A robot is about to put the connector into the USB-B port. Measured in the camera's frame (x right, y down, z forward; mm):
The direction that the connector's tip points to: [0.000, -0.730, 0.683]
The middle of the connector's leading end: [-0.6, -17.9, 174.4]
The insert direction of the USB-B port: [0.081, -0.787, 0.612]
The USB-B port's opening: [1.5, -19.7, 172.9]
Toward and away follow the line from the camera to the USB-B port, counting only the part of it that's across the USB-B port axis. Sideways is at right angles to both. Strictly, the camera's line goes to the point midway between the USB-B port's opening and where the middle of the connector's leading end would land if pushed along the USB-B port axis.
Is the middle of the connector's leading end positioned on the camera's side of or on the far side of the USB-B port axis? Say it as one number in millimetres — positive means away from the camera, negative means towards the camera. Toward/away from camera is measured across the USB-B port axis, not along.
+2
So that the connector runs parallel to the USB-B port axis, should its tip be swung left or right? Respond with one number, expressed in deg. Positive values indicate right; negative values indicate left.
+4.2
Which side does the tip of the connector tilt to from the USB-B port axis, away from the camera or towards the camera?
Away
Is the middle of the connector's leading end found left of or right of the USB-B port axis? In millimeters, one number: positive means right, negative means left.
-2
